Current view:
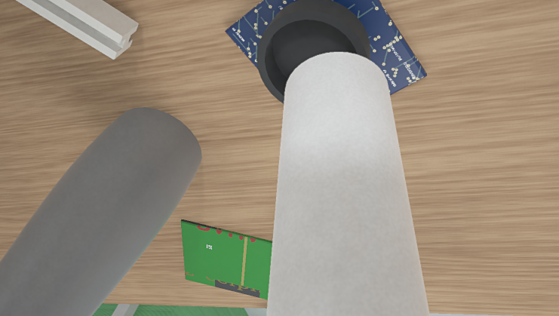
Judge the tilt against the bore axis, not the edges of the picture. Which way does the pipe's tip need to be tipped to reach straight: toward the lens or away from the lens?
Away from the lens, by 6.8°.

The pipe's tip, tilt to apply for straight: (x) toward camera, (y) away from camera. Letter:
y

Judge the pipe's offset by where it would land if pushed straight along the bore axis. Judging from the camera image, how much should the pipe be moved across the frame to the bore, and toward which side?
10.8 mm toward the left

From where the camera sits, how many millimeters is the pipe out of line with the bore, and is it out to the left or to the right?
10.8 mm, to the right

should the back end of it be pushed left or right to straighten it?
left

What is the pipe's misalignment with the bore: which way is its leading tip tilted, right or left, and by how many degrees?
Left, 11.6 degrees
